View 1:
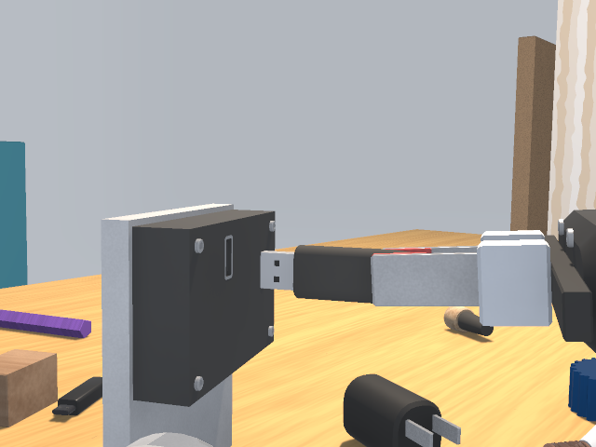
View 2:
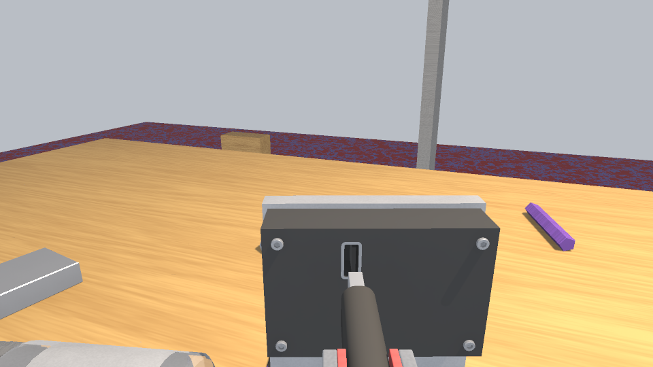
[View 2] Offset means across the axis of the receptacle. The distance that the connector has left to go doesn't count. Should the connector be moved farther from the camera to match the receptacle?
No
